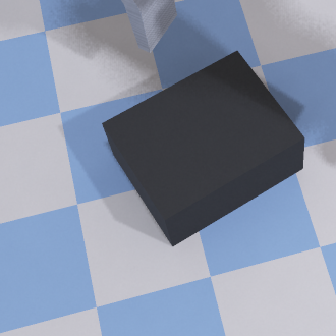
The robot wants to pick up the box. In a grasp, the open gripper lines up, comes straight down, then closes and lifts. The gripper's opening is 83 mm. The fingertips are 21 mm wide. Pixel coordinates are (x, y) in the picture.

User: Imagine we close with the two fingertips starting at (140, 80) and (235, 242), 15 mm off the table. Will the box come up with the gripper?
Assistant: Yes.
